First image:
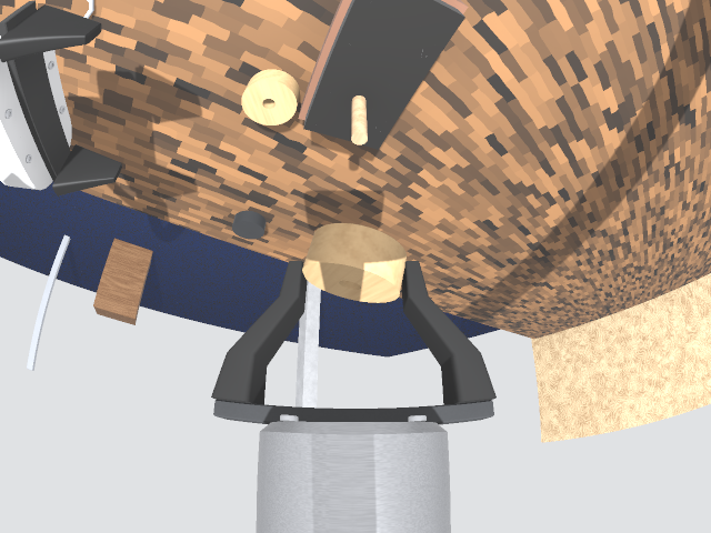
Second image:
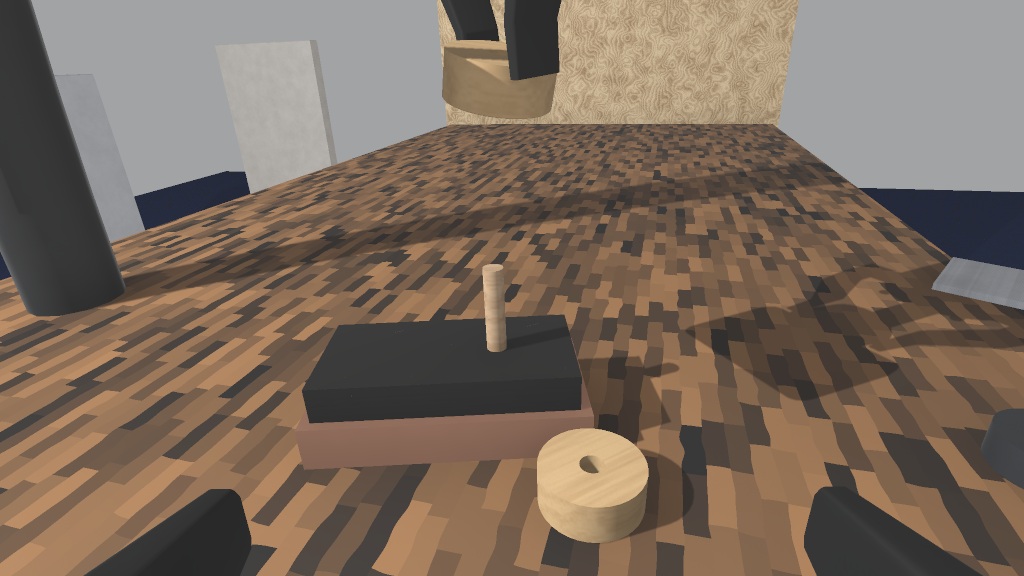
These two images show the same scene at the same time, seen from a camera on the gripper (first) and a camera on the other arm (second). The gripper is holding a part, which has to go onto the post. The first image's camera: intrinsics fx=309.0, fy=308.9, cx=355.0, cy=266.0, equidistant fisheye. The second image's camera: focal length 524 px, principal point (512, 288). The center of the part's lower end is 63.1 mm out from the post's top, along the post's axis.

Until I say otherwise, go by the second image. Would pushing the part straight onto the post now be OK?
Not yet. Swing the part's rear end 8 deg left and 11 deg farther from the camera, pivoting on its leading end. Shift the part 4.6 mm left and 1.3 mm closer to the camera. Then guide it straight on.
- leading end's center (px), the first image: (359, 248)
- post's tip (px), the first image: (359, 138)
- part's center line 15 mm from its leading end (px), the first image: (350, 282)
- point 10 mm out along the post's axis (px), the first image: (359, 151)
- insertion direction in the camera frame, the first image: [0.00, -0.89, 0.45]
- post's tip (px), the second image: (492, 267)
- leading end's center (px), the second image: (497, 101)
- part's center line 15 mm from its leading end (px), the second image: (501, 56)
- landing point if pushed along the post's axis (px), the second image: (504, 265)
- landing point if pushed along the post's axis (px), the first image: (358, 145)
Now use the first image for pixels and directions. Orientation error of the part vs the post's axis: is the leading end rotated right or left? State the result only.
right
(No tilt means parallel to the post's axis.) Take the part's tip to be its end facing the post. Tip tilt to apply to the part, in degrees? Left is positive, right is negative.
+13°
